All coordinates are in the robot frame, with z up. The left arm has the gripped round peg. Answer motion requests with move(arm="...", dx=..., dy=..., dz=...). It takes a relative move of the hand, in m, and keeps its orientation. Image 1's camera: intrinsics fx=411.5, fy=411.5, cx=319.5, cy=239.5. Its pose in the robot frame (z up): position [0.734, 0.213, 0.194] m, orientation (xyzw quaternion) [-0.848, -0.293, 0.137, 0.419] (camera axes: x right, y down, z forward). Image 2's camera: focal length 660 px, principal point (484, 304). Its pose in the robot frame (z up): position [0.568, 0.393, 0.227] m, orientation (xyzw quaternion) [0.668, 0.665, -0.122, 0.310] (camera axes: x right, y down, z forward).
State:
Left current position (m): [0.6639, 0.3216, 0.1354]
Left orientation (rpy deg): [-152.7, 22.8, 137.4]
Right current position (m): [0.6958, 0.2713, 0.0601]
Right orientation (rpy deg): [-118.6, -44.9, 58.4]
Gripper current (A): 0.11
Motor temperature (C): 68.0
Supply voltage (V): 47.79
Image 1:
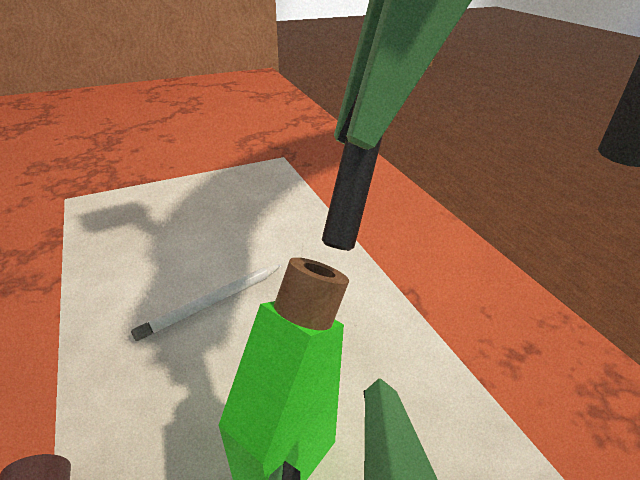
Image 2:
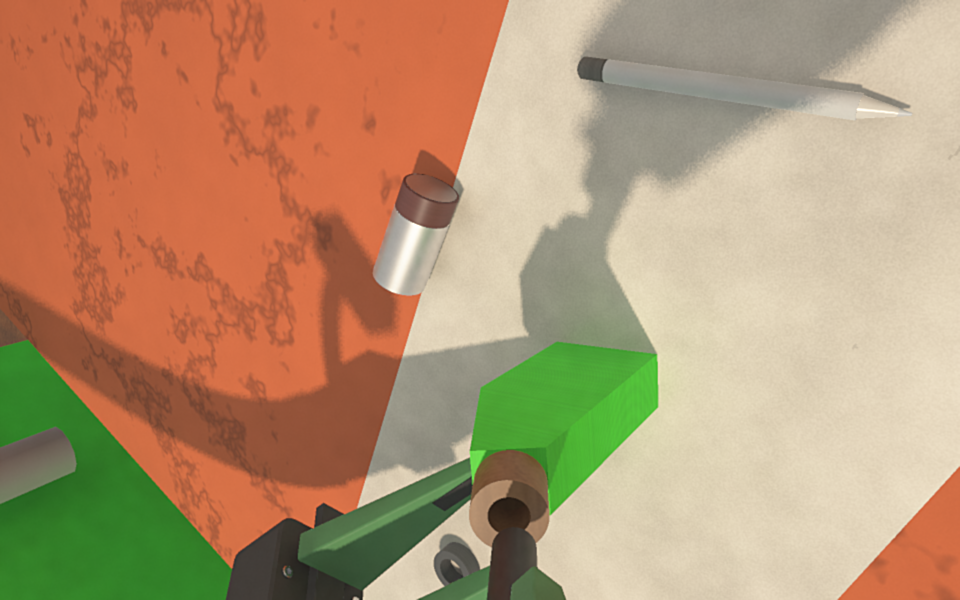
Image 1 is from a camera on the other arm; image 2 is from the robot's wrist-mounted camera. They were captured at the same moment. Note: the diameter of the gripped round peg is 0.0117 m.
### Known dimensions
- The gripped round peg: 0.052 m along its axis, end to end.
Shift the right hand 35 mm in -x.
move(arm="right", dx=-0.0350, dy=0.0000, dz=0.0000)
